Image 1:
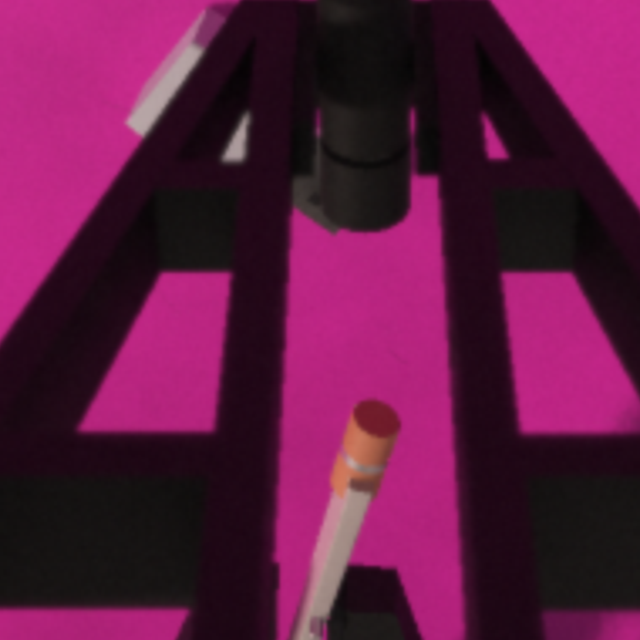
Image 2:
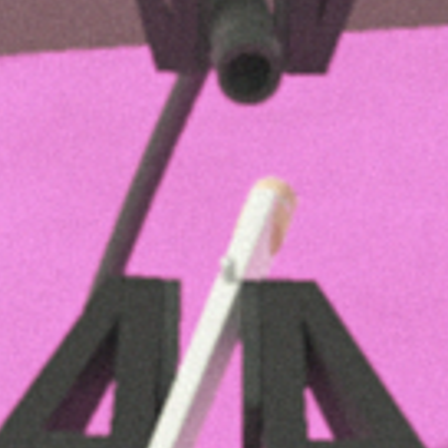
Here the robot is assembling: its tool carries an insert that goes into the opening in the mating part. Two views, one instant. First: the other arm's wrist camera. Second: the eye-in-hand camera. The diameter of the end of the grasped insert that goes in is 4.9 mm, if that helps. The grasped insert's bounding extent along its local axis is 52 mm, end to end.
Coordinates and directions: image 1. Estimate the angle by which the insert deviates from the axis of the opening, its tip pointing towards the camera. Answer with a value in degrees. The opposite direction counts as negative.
0
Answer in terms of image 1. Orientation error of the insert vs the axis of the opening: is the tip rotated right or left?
Right
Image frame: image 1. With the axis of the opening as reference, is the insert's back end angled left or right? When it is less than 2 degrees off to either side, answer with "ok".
Left
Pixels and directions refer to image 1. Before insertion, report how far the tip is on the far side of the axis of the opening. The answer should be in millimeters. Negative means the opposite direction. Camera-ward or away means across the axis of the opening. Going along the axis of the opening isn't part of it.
2.6
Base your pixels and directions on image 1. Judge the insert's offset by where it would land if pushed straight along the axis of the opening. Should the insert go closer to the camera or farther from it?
Closer
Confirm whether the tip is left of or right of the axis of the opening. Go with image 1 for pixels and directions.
Right
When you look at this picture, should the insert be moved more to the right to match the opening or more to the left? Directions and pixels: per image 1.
left
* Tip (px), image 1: (376, 418)
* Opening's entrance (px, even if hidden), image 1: (365, 202)
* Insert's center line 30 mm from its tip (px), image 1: (305, 631)
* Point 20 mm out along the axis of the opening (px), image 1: (366, 375)
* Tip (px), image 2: (274, 199)
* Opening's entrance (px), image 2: (249, 74)
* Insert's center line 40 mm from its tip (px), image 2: (189, 405)
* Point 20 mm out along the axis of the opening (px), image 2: (261, 143)
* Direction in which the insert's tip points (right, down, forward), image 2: [0.24, -0.32, 0.92]
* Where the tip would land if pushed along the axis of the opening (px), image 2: (256, 95)
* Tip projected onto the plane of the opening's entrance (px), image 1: (376, 183)
